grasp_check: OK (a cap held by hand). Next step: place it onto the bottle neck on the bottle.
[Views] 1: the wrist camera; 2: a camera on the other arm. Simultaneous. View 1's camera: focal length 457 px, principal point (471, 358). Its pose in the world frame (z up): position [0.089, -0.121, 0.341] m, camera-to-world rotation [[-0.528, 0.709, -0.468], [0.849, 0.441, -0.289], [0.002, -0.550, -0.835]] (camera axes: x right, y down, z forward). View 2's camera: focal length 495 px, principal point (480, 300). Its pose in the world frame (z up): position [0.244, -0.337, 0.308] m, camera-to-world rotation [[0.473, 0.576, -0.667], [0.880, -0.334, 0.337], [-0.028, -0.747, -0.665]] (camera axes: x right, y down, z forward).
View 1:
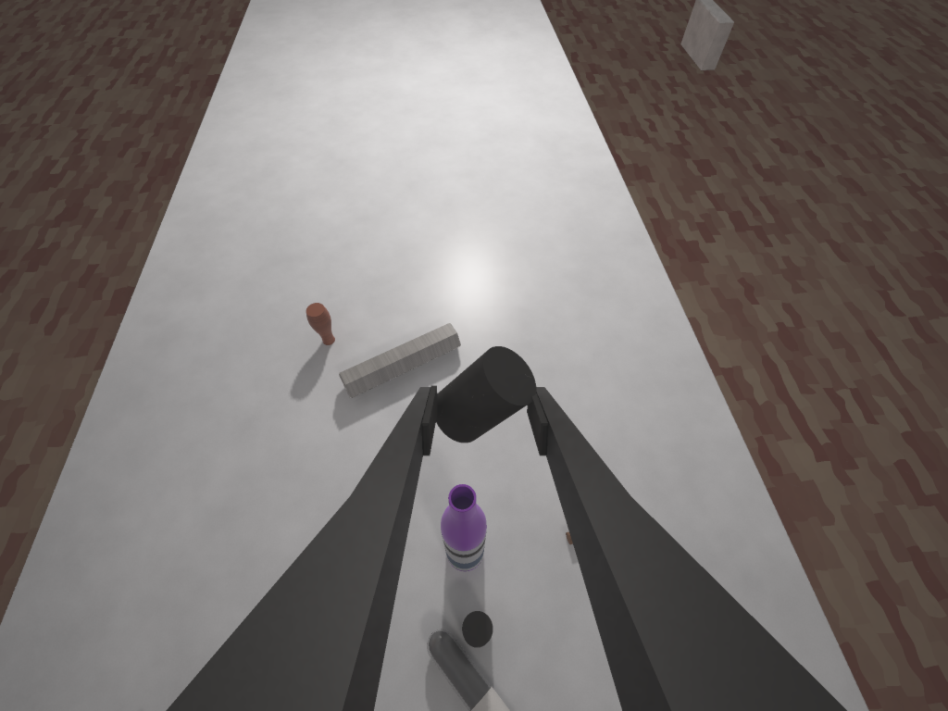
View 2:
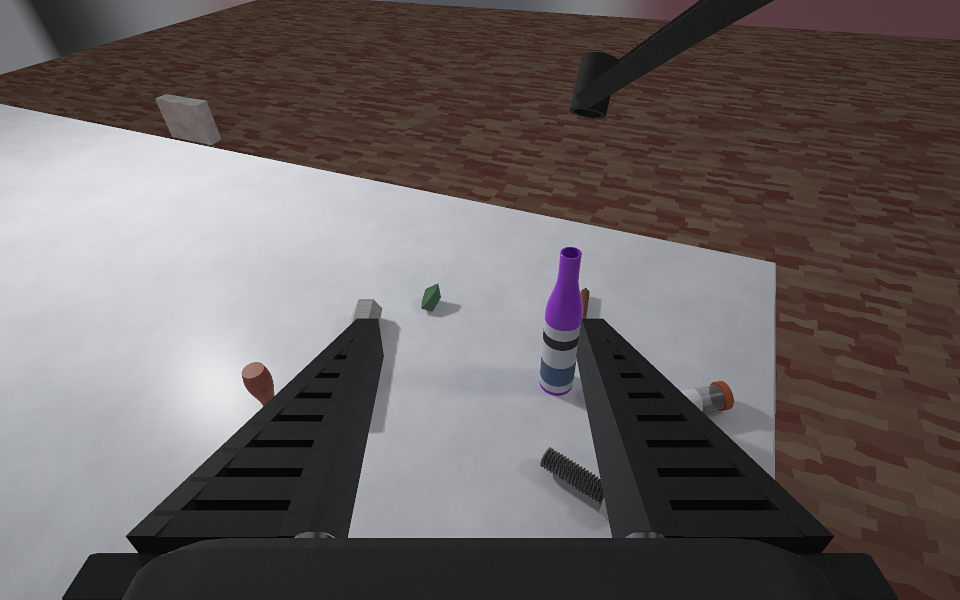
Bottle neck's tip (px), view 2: (571, 252)
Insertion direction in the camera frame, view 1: [0.00, 0.55, 0.84]
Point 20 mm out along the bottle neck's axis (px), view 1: (461, 485)
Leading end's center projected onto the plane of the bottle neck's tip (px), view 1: (461, 498)
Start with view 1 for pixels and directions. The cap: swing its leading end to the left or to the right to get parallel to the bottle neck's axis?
Right
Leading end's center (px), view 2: (587, 113)
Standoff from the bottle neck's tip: 93.8 mm
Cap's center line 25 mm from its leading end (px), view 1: (503, 380)
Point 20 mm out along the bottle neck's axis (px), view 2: (573, 227)
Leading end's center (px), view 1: (457, 415)
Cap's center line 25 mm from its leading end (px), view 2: (598, 65)
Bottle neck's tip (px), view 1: (462, 497)
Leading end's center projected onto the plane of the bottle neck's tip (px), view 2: (571, 252)
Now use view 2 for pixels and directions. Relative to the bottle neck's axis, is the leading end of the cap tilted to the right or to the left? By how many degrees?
Left, 7°
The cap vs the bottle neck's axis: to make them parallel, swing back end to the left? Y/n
Yes
